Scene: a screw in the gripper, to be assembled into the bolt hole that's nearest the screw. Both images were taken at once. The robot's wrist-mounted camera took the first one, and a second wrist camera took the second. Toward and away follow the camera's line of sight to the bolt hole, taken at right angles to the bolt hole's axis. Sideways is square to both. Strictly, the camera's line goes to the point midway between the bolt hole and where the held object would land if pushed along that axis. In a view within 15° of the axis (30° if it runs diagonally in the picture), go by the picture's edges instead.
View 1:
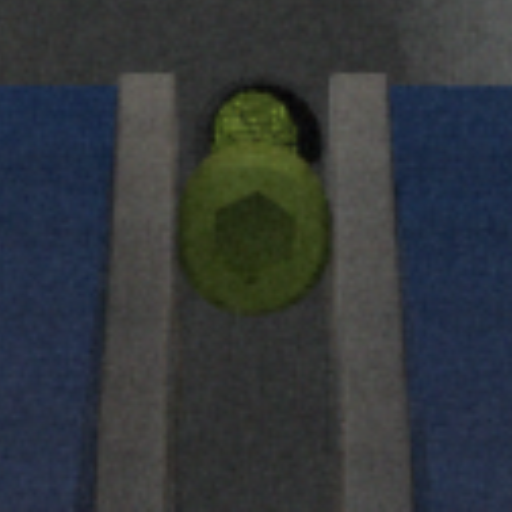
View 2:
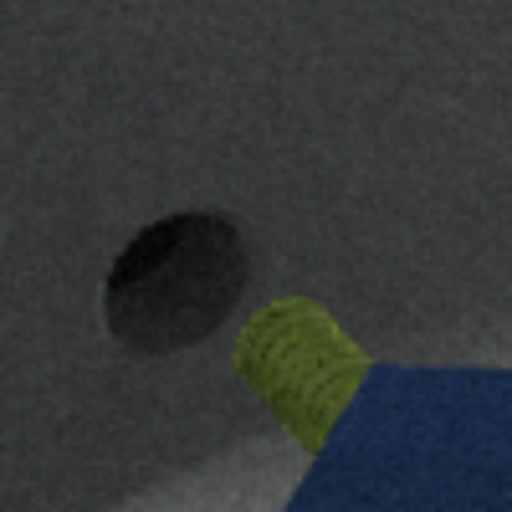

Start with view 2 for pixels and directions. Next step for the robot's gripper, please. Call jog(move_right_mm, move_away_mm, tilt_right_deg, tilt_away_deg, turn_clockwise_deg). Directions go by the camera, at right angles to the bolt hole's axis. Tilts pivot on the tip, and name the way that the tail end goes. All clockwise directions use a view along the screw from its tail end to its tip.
jog(-1.0, -0.7, 0, -7, 0)
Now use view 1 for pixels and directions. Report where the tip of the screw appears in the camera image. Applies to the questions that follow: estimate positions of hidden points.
(253, 131)
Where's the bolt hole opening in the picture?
(262, 144)
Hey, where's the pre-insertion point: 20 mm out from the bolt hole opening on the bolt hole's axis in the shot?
(197, 286)
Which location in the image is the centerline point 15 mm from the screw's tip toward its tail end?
(253, 204)
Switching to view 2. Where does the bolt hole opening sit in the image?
(182, 291)
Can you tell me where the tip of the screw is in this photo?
(277, 338)
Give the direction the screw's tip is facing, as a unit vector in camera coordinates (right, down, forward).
[-0.57, -0.42, 0.71]
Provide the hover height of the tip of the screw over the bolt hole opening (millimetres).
3.6
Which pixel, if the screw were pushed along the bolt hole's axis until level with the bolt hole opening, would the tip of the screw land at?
(222, 279)
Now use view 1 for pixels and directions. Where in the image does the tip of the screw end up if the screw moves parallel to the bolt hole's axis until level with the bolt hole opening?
(263, 112)
